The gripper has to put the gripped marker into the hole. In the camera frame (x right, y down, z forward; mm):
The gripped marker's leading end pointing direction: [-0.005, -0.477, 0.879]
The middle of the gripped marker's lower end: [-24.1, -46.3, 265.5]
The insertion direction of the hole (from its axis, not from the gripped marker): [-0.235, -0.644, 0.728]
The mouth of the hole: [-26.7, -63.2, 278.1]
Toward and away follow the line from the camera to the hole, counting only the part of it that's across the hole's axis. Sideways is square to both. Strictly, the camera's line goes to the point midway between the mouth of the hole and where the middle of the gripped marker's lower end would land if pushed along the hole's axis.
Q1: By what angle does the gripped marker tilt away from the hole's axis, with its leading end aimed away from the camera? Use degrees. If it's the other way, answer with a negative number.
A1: 16
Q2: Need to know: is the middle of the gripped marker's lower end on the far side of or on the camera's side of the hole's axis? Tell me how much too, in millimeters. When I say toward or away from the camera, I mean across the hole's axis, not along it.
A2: far side, 3.7 mm
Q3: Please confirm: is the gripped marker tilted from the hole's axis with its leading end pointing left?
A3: no
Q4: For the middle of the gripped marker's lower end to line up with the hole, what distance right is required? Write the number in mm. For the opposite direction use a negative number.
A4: 3.3
